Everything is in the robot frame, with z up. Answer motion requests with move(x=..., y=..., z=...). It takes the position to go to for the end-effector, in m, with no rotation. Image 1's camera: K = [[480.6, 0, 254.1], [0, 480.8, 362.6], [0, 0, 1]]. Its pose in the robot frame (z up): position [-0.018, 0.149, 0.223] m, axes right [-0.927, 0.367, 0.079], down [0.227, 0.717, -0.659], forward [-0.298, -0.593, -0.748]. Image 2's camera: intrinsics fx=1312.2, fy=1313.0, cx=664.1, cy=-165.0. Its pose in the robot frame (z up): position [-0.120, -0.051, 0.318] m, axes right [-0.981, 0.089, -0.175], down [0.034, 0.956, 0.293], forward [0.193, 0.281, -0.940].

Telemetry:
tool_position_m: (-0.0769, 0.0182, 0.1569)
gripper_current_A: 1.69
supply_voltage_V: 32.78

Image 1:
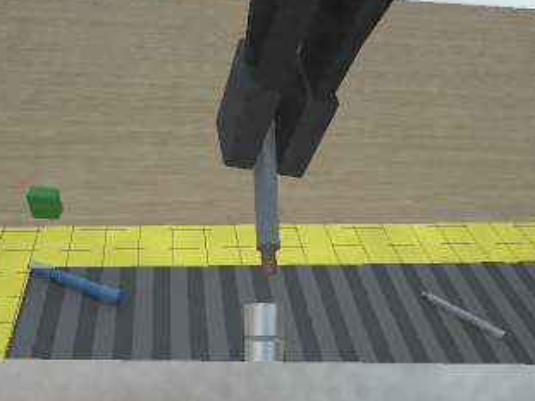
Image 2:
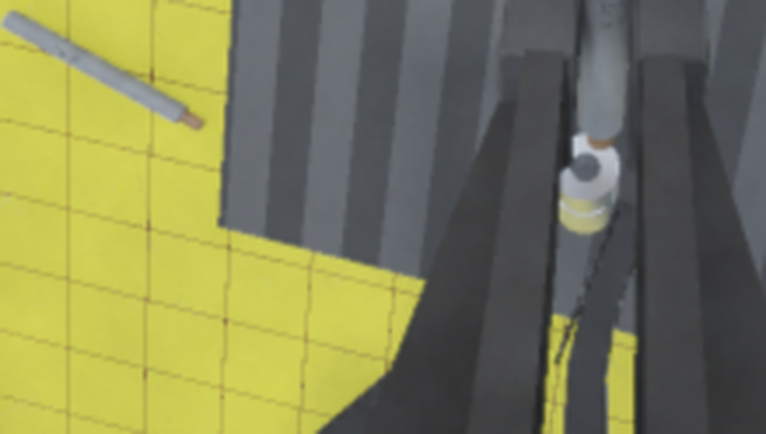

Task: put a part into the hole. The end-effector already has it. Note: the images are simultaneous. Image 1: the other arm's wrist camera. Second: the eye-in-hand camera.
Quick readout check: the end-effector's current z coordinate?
0.1569
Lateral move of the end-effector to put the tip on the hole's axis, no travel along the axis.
move(x=-0.0749, y=0.0190, z=0.1585)
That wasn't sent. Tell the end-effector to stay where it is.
move(x=-0.0769, y=0.0182, z=0.1569)
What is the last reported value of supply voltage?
32.78 V
